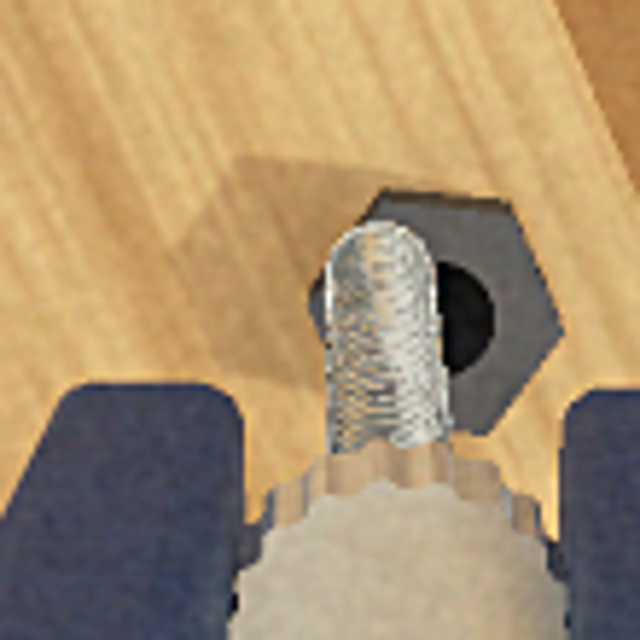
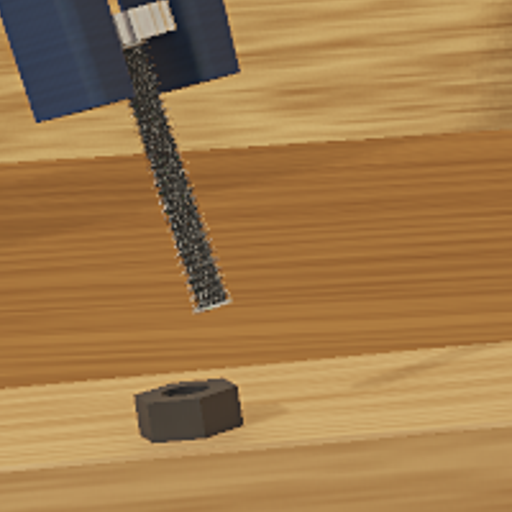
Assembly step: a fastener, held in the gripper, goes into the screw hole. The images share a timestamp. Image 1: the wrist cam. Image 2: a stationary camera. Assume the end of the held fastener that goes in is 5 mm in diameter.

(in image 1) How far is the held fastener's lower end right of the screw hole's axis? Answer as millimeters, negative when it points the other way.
-3
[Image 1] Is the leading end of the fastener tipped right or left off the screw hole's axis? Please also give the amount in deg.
left, 1.1°
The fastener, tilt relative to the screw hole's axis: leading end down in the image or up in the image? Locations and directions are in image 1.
up
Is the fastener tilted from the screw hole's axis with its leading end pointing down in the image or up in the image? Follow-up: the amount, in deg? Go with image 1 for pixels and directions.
up, 11.7°
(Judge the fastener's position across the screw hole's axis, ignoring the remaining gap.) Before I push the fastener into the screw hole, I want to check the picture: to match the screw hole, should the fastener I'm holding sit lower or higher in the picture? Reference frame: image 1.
lower
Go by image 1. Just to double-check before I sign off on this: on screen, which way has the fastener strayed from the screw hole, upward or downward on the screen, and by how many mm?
Upward, 4 mm
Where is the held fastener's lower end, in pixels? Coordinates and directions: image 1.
(378, 272)
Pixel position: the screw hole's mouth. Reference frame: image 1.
(436, 320)
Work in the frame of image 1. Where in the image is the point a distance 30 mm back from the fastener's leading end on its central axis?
(395, 570)
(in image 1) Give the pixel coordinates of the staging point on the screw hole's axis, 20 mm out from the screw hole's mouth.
(445, 403)
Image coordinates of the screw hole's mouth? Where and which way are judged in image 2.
(185, 390)
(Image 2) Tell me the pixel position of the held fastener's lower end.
(213, 308)
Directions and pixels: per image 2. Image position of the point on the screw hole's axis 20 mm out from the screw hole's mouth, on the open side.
(159, 221)
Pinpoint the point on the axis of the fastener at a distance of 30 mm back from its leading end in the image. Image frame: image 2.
(131, 59)
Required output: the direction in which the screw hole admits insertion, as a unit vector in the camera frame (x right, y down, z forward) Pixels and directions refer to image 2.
[0.11, 0.97, 0.22]
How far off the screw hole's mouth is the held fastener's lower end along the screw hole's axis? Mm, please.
9 mm
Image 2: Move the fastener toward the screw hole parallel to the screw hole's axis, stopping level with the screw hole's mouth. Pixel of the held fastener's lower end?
(225, 385)
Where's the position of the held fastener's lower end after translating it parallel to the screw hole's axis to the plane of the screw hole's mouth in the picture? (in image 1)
(378, 241)
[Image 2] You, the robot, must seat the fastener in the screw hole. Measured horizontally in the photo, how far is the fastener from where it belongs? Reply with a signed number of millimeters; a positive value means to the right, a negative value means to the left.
+5 mm
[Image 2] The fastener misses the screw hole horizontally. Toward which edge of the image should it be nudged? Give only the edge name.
left
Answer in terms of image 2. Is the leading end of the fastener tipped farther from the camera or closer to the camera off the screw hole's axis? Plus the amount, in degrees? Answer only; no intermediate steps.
closer, 6.8°
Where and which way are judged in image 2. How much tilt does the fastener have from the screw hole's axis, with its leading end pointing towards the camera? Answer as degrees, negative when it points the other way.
6.8
